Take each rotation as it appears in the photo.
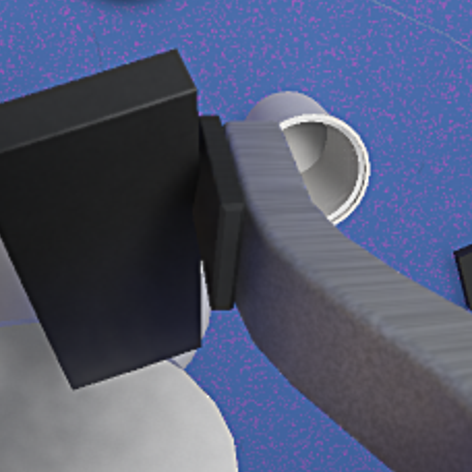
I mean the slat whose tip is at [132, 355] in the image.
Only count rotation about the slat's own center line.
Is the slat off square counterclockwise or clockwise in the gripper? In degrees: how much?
17 deg counterclockwise
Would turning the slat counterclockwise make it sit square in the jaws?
No
